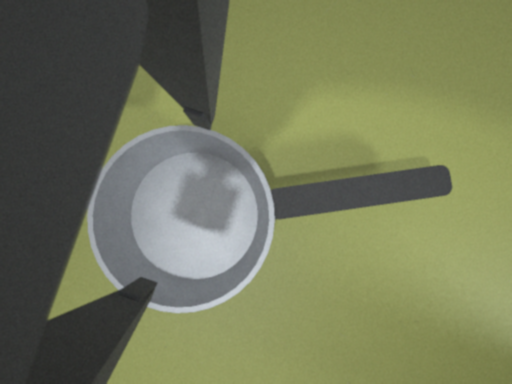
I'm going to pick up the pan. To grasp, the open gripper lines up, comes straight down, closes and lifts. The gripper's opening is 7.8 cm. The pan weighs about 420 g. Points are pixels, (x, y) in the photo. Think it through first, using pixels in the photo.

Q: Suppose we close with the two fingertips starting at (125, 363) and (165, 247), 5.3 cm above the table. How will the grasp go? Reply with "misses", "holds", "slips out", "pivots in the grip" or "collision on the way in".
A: Way in: clear.
Between the pads: nothing. They close 0.6 cm short of it.
Answer: misses
